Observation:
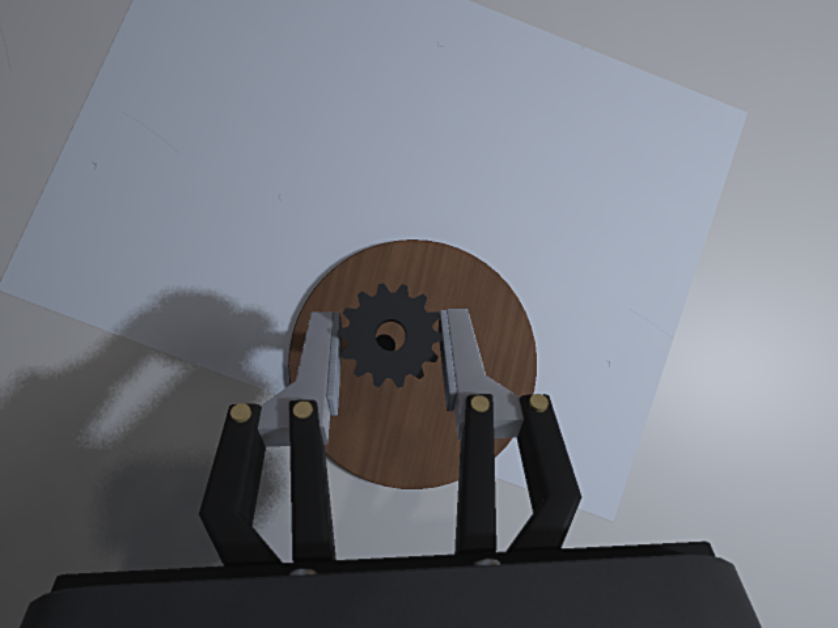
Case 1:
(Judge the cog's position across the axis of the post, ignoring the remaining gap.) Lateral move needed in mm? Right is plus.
-2.3 mm
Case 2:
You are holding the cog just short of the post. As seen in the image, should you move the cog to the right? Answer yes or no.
No
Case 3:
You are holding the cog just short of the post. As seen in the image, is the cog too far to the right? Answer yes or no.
Yes
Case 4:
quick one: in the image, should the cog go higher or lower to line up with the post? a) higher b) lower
b
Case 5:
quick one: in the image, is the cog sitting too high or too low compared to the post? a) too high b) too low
a
